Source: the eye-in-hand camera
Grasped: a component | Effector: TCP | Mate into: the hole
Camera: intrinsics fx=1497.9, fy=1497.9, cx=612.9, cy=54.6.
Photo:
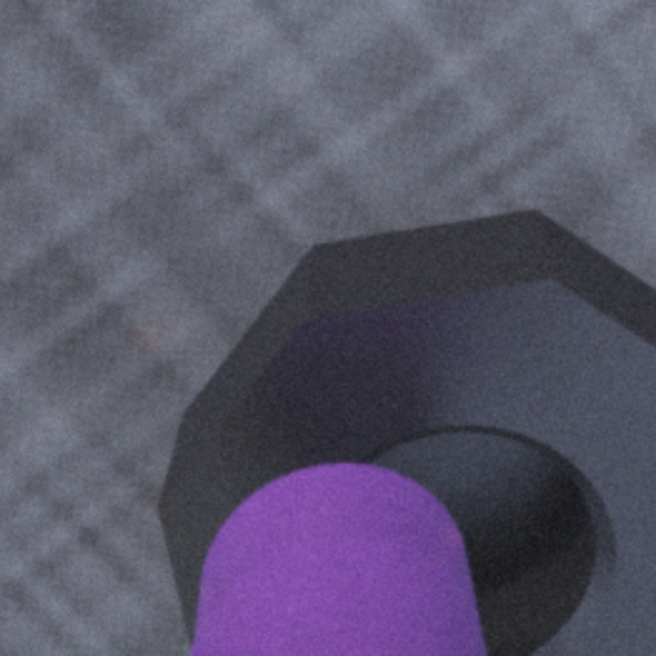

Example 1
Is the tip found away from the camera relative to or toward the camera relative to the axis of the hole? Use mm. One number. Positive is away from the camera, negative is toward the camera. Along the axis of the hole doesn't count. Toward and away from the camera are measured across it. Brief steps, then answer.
Tip at (336, 576), hole at (458, 568)
Gap along the axis ≈ 14.6 mm
Pushed straight in, it lands at (342, 495)
Its miss has a component of 76.9 px toward the camera
Scale that way ≈ 7.94 px/mm
Offset = 76.9 / 7.94 = 9.7 mm
Answer: -9.7
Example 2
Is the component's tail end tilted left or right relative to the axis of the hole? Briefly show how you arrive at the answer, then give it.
Tip at (336, 576)
10 mm back along its center line: (338, 634)
If it were straight, that would be at (331, 641)
The difference has a component of 7.5 px right
At about 10.91 px/mm, that's 7.5 / 10.91 = 0.7 mm
Its tail end leans asin(0.7 / 10) = 4° that way, so its tip points left
Answer: right
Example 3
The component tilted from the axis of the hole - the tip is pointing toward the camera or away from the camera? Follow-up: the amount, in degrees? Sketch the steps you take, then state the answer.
Tip at (336, 576)
10 mm back along its center line: (338, 634)
If it were straight, that would be at (331, 641)
The difference has a component of 5.9 px toward the camera
At about 9.19 px/mm, that's 5.9 / 9.19 = 0.6 mm
Its tail end leans asin(0.6 / 10) = 3° that way, so its tip points away from the camera
Answer: away, 3°
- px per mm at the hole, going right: 9.0
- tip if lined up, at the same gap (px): (462, 653)
